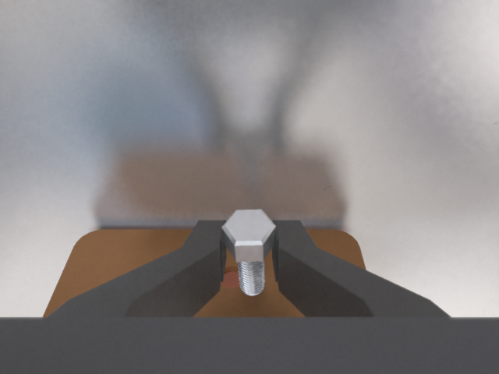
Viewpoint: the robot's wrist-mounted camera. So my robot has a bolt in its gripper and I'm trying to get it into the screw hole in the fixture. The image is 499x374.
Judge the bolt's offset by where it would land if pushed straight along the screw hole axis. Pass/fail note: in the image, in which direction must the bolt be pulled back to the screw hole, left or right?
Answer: Left

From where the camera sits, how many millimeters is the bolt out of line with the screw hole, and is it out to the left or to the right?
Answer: 8.1 mm, to the right

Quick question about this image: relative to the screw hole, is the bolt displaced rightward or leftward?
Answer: It's displaced rightward.

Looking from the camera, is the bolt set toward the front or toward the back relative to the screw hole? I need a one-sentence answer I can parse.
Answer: It is set toward the front.

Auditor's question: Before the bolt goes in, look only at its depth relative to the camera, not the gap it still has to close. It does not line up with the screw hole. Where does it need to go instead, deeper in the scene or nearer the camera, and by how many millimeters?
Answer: Deeper in the scene, 4.9 mm

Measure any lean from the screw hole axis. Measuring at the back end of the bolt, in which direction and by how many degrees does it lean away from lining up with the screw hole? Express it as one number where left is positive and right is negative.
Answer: +2.3°

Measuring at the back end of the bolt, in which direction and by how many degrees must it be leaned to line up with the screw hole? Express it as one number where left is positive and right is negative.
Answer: -2.3°

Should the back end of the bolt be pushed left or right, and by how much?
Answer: Right, 2.3°
